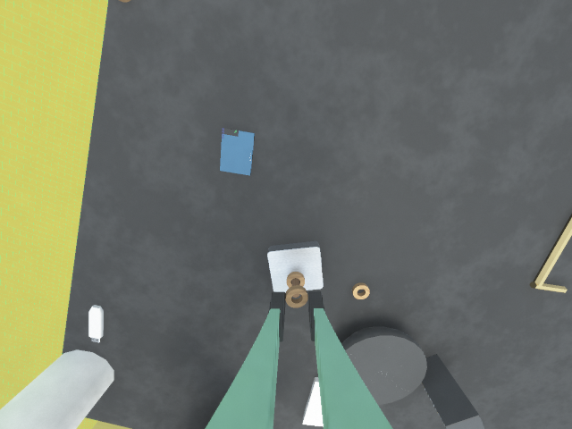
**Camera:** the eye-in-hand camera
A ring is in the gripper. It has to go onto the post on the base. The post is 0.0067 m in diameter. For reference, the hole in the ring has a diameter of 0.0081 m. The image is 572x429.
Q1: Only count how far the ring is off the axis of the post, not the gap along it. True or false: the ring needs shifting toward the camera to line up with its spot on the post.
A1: False
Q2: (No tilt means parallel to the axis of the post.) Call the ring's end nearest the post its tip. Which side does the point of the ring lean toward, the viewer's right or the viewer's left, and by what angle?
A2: The viewer's left, 7°
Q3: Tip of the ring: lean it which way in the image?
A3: Right
